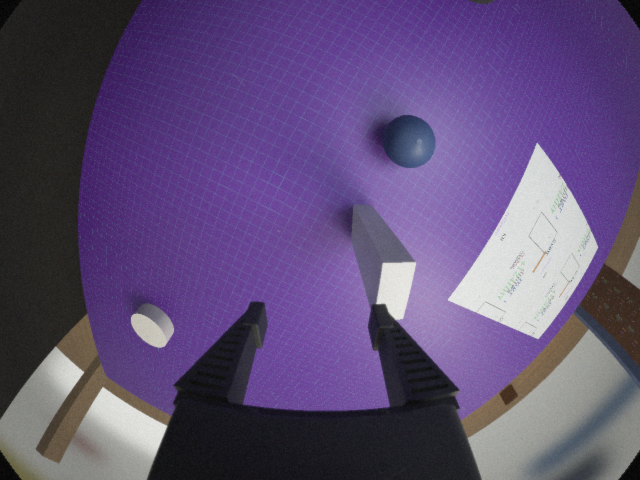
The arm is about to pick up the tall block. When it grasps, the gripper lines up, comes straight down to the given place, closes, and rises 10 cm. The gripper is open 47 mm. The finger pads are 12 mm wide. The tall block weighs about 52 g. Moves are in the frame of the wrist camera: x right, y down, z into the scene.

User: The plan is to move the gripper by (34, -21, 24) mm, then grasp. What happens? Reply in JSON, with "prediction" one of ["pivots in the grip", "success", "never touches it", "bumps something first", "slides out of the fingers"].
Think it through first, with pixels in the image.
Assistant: Open fingertips: (337, 263) and (418, 263)
Their height above the table: 83 mm
Way in: clear.
The fingers overlap it by 22 mm from their tips.
Width at the pads: 15 mm
Once gripped, the pads press on it head-on.
Weight: about 52 g
Center of mass: (373, 248), 5 mm horizontally from the middle of where it's gripped
The pads can hold that.
Answer: {"prediction": "success"}

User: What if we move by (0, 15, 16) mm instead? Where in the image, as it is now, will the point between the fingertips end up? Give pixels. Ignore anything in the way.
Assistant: (318, 333)

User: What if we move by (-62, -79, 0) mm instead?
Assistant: (196, 152)

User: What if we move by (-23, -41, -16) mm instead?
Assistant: (255, 223)
